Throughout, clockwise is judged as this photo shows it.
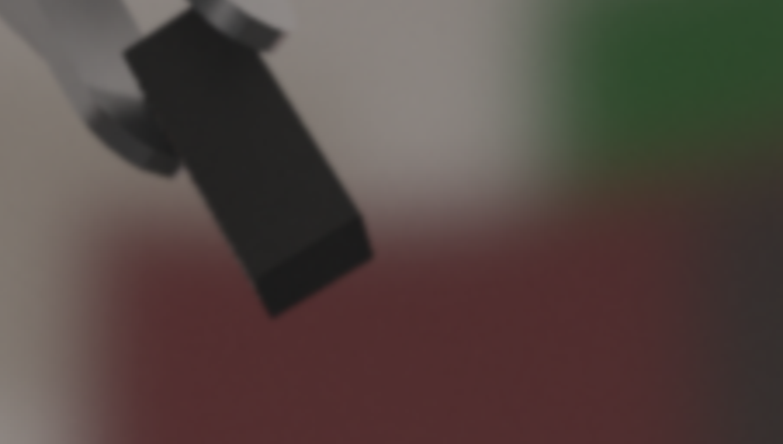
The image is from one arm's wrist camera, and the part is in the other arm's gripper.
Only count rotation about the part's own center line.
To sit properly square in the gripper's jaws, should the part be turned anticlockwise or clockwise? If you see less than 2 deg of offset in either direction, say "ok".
Anticlockwise
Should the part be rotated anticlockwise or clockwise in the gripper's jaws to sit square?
Anticlockwise
